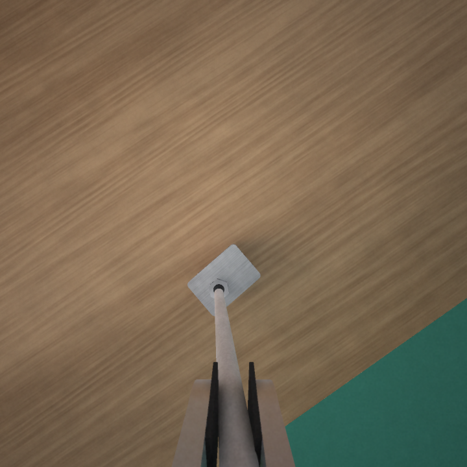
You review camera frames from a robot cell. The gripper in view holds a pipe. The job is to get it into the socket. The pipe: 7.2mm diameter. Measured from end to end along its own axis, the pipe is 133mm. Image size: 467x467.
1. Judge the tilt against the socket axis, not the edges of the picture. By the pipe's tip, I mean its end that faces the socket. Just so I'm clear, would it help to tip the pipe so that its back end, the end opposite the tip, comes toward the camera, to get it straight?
No
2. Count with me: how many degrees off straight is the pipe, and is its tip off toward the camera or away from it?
2 degrees, away from the camera.
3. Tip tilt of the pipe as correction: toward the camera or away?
As correction, the tip should be tilted 2° toward the camera.
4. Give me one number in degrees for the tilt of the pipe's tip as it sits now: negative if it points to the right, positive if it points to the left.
+6°
